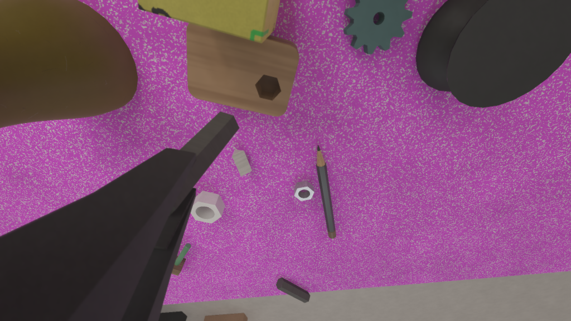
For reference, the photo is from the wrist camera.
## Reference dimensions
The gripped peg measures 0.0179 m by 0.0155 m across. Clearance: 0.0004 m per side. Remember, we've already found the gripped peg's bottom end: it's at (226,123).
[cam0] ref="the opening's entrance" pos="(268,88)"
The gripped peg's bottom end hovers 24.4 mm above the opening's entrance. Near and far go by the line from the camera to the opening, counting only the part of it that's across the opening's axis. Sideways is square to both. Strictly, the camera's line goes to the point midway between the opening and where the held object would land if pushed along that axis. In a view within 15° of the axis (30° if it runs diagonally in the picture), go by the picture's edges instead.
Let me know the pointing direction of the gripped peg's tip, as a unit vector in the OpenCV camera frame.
[0.21, -0.60, 0.77]
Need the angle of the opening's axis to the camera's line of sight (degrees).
16
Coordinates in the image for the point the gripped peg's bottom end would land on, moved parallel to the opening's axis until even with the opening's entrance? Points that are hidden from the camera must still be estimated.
(234,109)
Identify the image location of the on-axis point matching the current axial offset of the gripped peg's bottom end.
(265,99)
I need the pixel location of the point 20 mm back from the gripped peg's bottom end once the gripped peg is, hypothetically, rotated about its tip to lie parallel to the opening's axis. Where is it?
(218,138)
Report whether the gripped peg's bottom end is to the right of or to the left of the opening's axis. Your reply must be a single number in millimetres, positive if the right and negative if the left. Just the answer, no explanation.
-15.3
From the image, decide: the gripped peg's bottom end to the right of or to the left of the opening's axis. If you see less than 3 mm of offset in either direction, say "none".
left
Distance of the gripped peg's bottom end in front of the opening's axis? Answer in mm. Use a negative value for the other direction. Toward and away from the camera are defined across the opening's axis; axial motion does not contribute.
-26.3
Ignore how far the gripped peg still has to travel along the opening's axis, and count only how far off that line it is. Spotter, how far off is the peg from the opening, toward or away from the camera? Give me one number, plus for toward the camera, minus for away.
-26.3 mm
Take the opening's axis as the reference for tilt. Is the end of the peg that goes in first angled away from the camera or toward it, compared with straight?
toward
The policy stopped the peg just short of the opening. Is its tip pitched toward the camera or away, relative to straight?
Its tip is pitched toward the camera.
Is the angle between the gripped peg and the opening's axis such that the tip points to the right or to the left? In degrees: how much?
9 degrees right
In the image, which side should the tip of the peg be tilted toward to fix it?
Left
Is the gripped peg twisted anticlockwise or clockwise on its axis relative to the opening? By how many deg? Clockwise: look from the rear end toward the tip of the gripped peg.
0 degrees
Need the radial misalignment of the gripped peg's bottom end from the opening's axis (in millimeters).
30.5
